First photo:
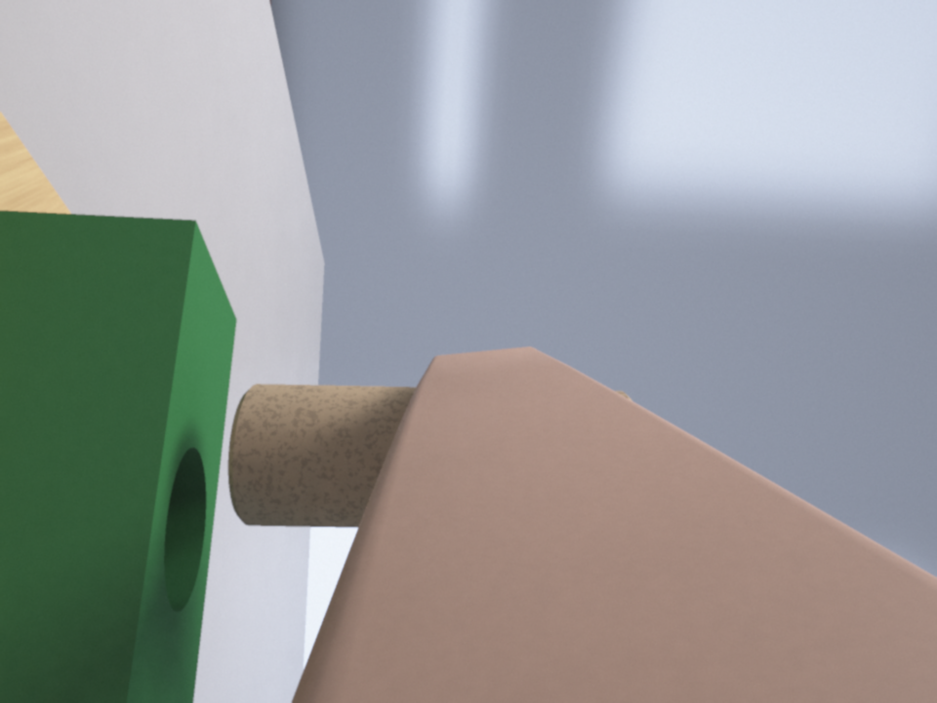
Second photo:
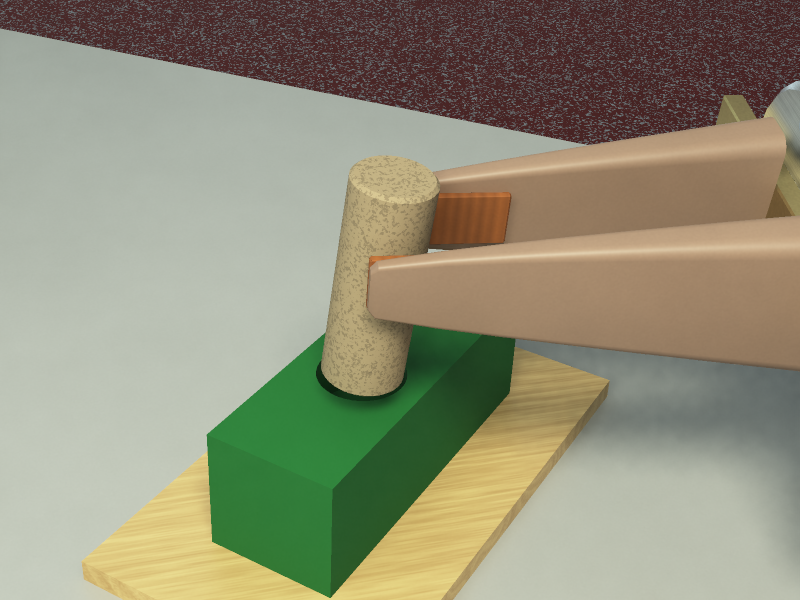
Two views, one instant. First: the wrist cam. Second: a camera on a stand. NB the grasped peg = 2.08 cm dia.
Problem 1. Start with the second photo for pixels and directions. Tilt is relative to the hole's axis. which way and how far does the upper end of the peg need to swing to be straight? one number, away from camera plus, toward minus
+2°
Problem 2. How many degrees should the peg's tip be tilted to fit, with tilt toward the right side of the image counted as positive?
6°
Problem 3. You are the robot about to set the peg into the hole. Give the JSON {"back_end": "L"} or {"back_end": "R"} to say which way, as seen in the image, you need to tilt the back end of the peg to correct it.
{"back_end": "L"}
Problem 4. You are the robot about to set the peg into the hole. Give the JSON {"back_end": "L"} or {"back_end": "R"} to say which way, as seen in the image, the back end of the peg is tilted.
{"back_end": "R"}
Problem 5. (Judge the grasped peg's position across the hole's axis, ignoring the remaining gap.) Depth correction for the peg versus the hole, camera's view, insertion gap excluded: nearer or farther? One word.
farther
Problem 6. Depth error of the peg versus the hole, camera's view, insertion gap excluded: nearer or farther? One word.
nearer
